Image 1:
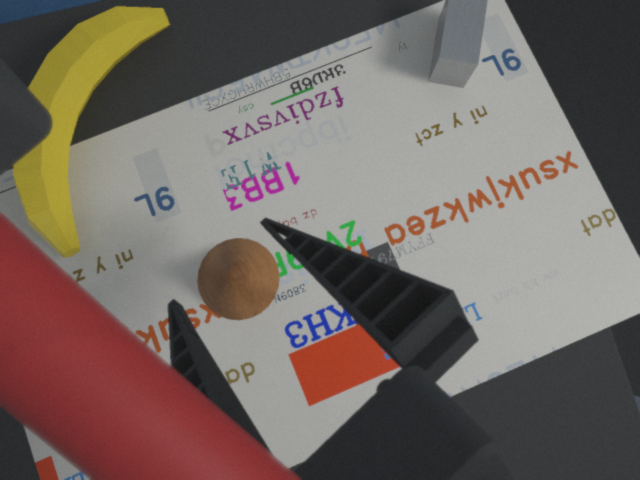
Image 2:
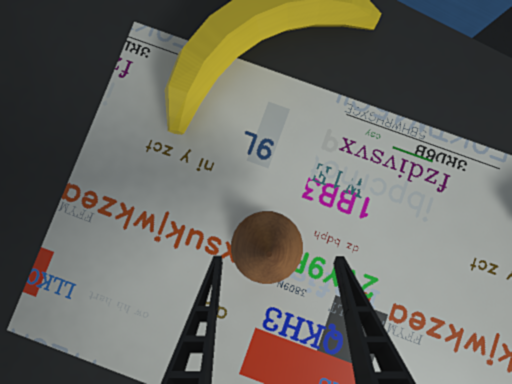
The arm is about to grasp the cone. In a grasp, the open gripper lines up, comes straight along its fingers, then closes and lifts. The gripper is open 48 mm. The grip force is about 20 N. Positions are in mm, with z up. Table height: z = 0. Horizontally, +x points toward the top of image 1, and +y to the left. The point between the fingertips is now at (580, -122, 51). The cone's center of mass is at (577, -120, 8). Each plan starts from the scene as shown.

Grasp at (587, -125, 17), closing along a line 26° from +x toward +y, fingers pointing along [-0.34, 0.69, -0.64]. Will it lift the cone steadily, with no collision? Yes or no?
No

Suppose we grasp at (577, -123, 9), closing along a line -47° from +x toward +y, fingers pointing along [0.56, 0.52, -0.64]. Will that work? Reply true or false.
false
